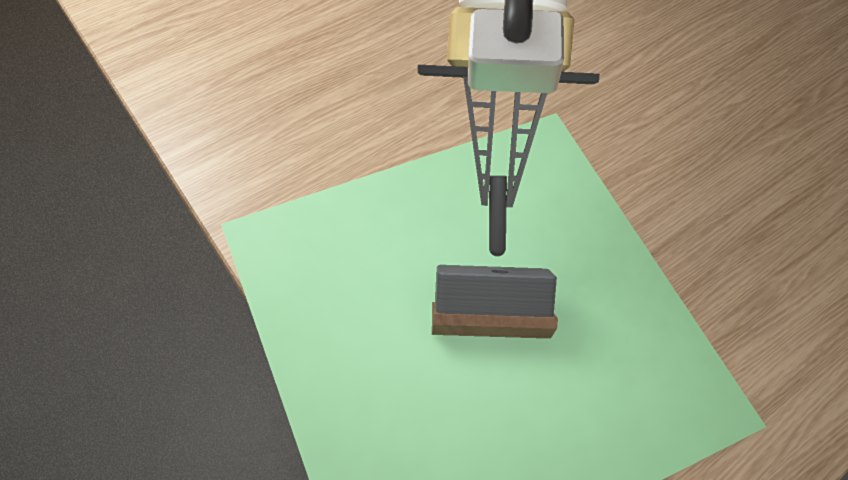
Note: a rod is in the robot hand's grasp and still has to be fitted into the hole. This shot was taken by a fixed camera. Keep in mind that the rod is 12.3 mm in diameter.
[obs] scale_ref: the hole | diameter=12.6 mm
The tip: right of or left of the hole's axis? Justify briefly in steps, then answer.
Tip at [497, 256], hole at [500, 271]
Gap along the axis ≈ 10.6 mm
Pushed straight in, it lands at [496, 270]
Its miss has a component of 3.6 px left
Scale that way ≈ 1.4 px/mm
Offset = 3.6 / 1.4 = 2.6 mm
So: left
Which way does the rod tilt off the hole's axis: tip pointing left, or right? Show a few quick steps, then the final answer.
Tip at [497, 256]
50 mm back along its center line: [498, 186]
If it were straight, that would be at [501, 186]
The difference has a component of 3.9 px left
At about 1.43 px/mm, that's 3.9 / 1.43 = 2.7 mm
Its tail end leans asin(2.7 / 50) = 3° that way, so its tip points right
So: right
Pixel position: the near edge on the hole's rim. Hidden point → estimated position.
[499, 273]
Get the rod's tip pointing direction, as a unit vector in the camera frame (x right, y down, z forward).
[0.01, 0.99, 0.17]
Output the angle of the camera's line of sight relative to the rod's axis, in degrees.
79
